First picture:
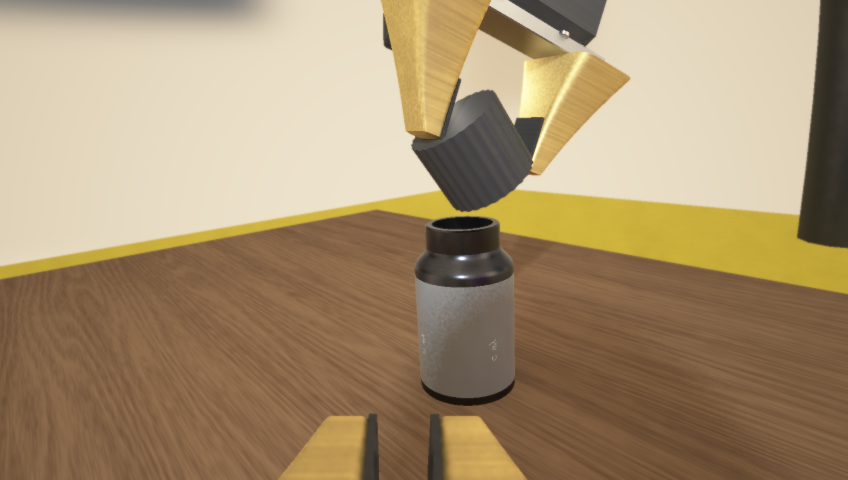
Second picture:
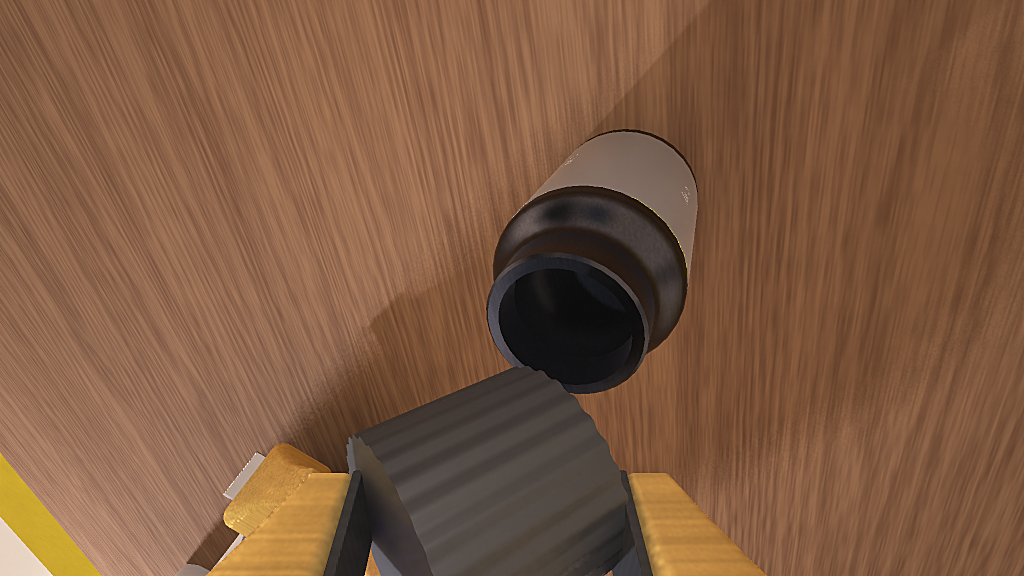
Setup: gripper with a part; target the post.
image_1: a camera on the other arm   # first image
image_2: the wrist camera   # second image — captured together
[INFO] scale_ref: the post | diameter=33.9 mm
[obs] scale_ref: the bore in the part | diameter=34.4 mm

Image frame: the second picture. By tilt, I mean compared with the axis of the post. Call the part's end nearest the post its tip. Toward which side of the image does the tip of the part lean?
Right
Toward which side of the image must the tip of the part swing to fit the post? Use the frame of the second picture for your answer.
Left
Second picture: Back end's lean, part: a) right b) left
b
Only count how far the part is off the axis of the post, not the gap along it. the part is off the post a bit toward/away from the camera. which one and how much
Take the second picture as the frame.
away, 14.9 mm
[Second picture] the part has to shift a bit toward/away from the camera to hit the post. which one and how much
toward, 14.9 mm
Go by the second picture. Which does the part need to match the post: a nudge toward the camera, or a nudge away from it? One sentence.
It needs a nudge toward the camera.
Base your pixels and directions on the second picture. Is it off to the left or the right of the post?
right
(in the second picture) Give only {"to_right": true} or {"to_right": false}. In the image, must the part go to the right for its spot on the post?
{"to_right": false}
